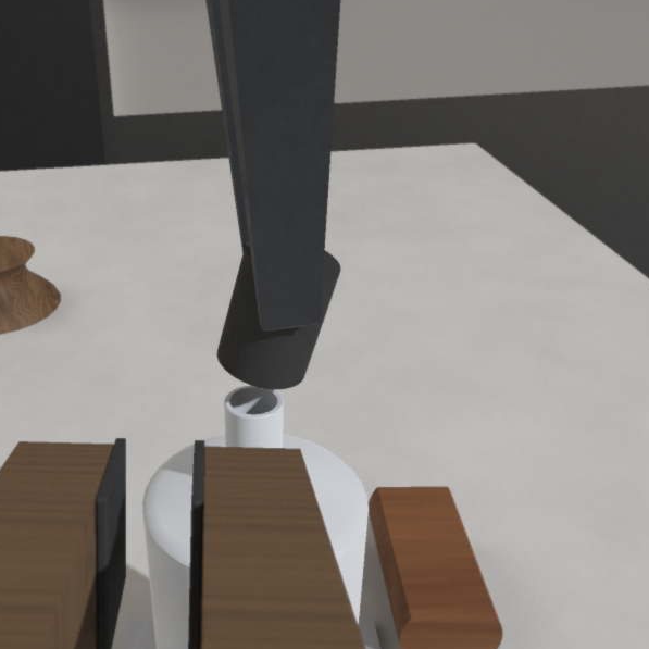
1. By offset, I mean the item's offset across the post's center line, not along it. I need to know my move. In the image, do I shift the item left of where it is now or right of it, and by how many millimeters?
Left of it, 1.5 mm

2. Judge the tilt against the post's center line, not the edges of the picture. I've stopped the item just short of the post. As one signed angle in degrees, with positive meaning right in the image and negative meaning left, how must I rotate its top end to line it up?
-14.4°

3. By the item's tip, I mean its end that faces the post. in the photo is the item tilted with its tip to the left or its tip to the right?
left

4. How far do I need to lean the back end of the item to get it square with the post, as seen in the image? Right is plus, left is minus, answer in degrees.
-14.4°

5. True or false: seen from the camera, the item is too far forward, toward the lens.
False
